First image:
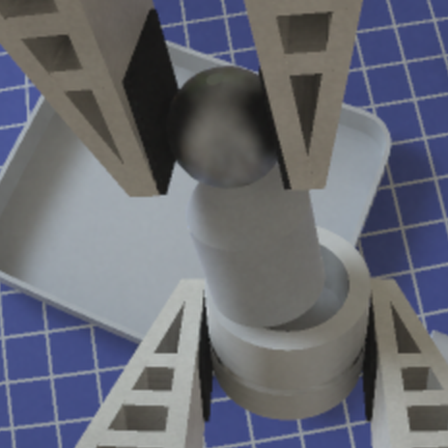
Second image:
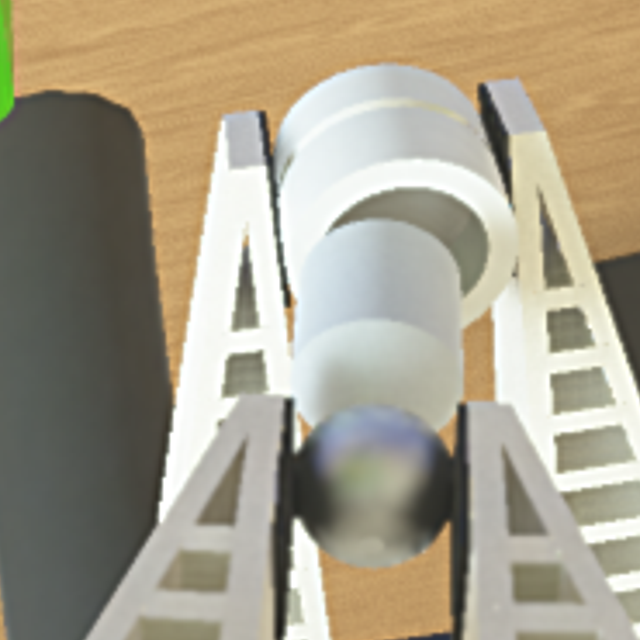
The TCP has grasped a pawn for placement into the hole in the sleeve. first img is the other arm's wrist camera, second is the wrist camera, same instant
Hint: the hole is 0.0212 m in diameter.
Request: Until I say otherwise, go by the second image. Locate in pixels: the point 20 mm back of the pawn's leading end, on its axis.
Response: (376, 391)
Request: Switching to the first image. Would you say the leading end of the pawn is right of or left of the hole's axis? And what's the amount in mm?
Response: 3.4 mm left
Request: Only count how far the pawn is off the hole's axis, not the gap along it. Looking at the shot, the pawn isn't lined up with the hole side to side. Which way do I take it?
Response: Right
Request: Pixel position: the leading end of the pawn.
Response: (268, 283)
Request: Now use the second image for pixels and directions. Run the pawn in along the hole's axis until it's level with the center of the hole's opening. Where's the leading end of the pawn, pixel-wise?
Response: (377, 272)
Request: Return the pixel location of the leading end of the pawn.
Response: (380, 282)
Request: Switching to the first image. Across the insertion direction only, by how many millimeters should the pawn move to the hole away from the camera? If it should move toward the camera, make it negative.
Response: +1.7 mm
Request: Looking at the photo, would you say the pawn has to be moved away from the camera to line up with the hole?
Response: Yes
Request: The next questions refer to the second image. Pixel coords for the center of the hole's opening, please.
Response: (403, 257)
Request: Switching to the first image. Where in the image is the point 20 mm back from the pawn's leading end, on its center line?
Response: (246, 200)
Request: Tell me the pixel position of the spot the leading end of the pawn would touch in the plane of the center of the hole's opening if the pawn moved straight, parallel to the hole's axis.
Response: (268, 290)
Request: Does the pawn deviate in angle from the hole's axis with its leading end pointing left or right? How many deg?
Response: 9° right
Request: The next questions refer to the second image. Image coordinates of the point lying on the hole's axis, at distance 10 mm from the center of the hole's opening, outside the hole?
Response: (416, 308)
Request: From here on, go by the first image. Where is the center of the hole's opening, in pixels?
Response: (287, 282)
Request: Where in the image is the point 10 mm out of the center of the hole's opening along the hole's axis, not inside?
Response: (287, 243)
